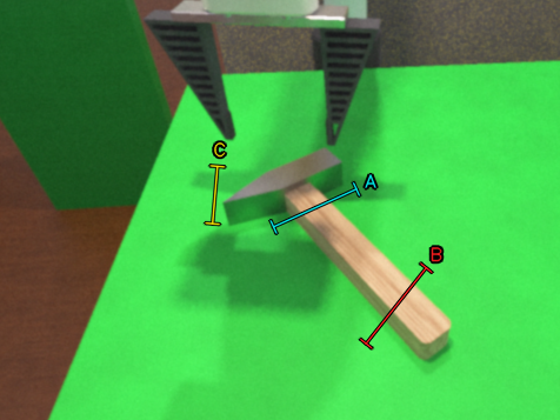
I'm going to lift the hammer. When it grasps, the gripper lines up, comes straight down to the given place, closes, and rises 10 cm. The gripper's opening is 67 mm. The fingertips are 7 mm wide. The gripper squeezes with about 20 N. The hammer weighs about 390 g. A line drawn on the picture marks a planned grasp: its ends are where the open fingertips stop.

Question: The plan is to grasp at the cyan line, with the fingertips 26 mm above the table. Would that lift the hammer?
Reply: No
